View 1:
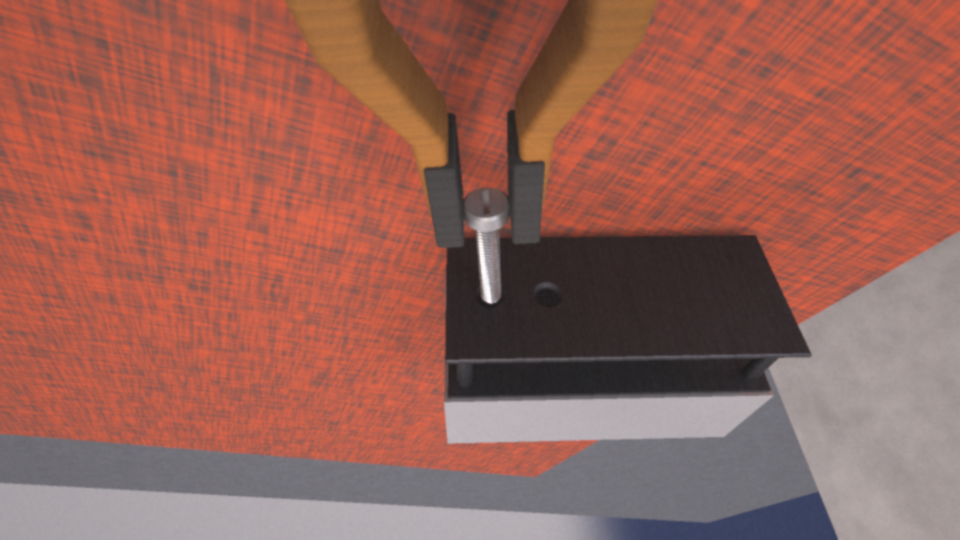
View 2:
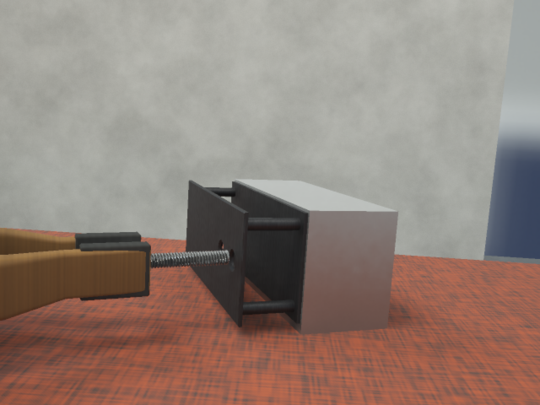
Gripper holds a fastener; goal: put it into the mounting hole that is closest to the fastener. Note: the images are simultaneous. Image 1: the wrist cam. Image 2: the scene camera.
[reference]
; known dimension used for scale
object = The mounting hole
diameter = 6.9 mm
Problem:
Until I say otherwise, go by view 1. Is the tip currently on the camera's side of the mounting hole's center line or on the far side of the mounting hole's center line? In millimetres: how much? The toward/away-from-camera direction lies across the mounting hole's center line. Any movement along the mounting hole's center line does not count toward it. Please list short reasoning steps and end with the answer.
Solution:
View 1: tip at (490,295), mounting hole at (489,295)
View 2: tip at (227,257), mounting hole at (231,260)
Let g be the gap along the axis, d the offset away from view 1's camera, and s the offset to the right in view 1
s ≈ 0.4 mm
In view 1 it looks 0.1 mm out along the axis: 0.56 g + 0.83 d = 0.1
In view 2 it looks 1.8 mm out along the axis: 0.96 g + 0.1 d + 0.26 s = 1.8
Solving: g = 1.9 mm, d = -1.2 mm
Answer: 1.2 mm to the camera's side
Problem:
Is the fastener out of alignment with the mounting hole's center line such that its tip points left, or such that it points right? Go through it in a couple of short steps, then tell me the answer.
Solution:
Tip at (490,295)
30 mm back along its center line: (487,227)
If it were straight, that would be at (495,228)
The difference has a component of 8.4 px left
At about 3.99 px/mm, that's 8.4 / 3.99 = 2.1 mm
Its back end leans asin(2.1 / 30) = 4° that way, so its tip points right
Answer: Right
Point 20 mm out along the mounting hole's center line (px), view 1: (492,254)
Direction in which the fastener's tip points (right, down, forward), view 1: [0.05, 0.60, 0.80]
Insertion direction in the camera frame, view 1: [-0.02, 0.60, 0.80]
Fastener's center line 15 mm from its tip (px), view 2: (191,259)
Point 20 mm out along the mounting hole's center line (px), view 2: (182,261)
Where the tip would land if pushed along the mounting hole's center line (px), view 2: (231,257)
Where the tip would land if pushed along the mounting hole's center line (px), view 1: (490,298)
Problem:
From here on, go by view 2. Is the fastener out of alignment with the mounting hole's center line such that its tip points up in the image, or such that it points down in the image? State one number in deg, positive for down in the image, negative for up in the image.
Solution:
-1
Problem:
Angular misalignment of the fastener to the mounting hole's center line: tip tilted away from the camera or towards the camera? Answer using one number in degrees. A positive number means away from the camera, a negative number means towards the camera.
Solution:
4
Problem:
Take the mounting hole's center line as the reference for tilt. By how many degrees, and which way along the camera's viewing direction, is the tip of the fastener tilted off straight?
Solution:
4° away from the camera
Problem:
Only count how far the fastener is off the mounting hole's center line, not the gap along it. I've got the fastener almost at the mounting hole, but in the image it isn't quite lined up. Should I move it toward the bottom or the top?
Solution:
bottom
